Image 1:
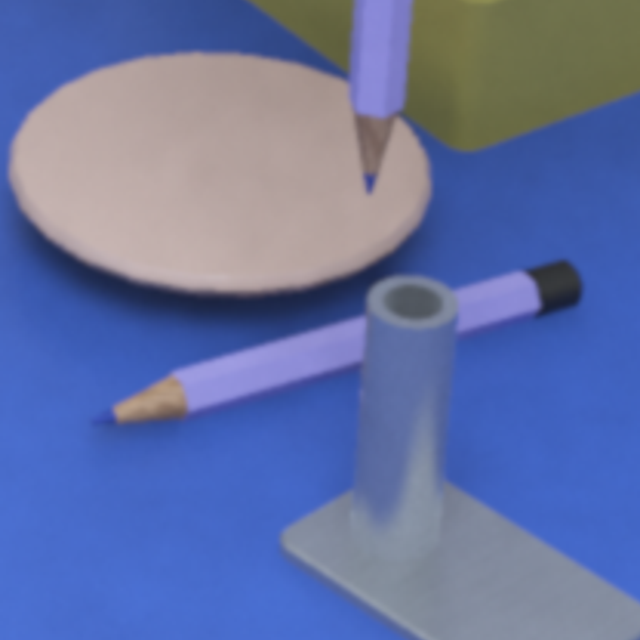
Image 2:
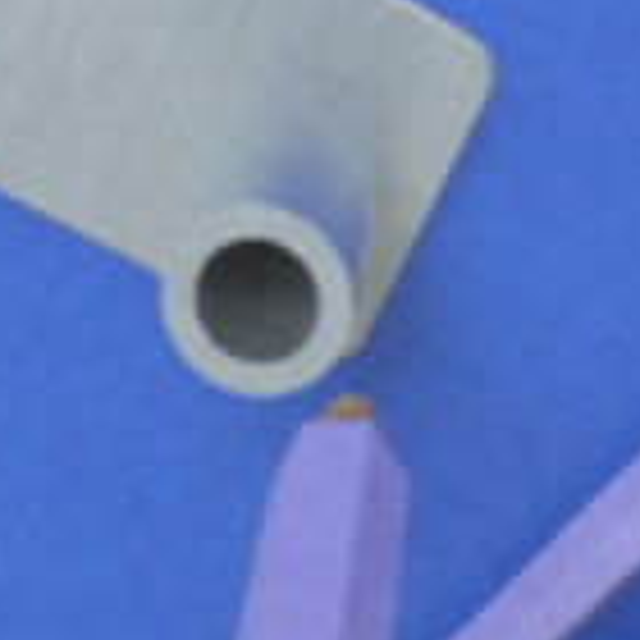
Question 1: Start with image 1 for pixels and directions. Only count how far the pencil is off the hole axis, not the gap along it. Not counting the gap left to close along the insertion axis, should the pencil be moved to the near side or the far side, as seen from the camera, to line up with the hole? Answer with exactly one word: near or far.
near
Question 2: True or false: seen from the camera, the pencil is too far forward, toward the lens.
False
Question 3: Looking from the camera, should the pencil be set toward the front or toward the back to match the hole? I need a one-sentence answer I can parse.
It should be set toward the front.
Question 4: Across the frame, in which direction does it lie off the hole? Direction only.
left
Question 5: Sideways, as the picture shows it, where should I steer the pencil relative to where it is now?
Further right
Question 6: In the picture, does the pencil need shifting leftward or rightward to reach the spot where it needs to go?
It needs shifting rightward.
